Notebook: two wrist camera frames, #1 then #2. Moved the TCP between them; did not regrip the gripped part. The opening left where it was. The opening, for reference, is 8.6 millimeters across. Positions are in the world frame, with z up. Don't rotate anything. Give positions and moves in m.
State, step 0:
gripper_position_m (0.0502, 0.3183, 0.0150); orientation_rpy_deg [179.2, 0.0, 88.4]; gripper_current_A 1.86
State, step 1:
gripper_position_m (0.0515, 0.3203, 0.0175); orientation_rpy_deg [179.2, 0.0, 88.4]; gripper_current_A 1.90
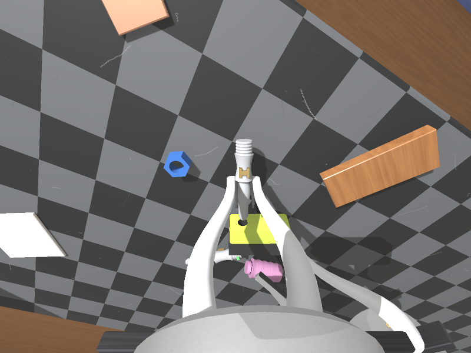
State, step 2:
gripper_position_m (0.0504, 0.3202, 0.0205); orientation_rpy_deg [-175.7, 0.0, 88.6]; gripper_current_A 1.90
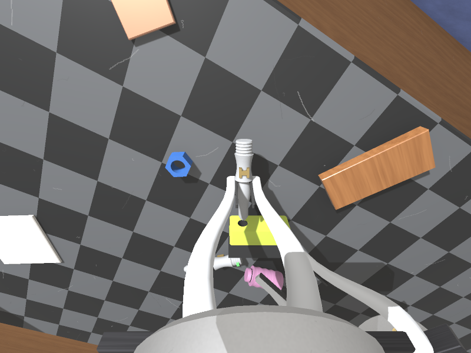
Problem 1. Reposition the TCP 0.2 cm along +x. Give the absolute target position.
(0.0524, 0.3202, 0.0205)
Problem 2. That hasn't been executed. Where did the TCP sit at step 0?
(0.0502, 0.3183, 0.0150)
